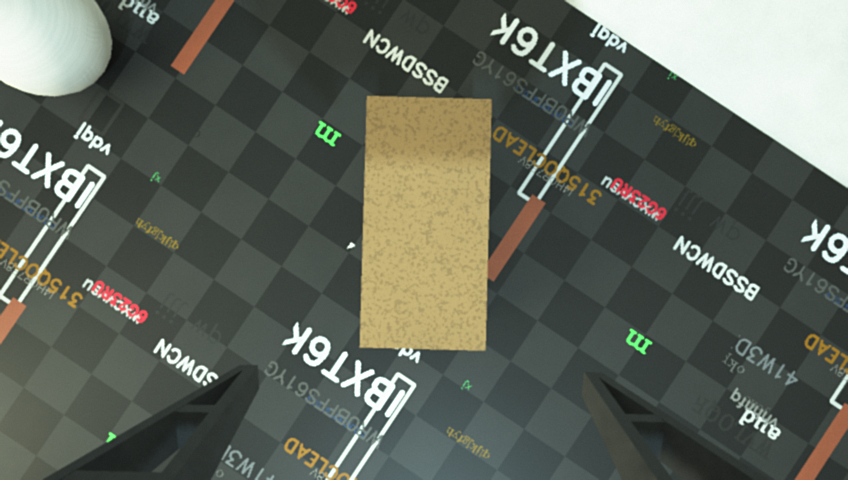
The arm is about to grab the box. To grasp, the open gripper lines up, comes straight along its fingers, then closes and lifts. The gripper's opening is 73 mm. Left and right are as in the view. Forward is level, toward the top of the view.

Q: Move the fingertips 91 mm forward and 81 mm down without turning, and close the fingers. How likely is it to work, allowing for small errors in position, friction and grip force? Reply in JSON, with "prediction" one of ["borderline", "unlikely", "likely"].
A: {"prediction": "borderline"}

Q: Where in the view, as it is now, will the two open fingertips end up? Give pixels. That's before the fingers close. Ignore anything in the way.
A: (325, 84) and (518, 88)

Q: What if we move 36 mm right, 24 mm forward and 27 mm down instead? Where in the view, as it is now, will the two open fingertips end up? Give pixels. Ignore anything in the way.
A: (419, 265) and (683, 271)

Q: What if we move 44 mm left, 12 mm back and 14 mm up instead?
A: (14, 454) and (383, 461)

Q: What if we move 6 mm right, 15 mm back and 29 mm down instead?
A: (313, 407) and (575, 412)

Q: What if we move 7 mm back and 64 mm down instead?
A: (315, 352) and (527, 357)

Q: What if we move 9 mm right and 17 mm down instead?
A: (313, 360) and (597, 367)

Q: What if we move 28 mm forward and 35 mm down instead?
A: (296, 251) and (546, 257)

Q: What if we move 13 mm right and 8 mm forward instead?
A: (314, 342) and (638, 349)

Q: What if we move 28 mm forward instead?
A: (259, 253) and (582, 260)
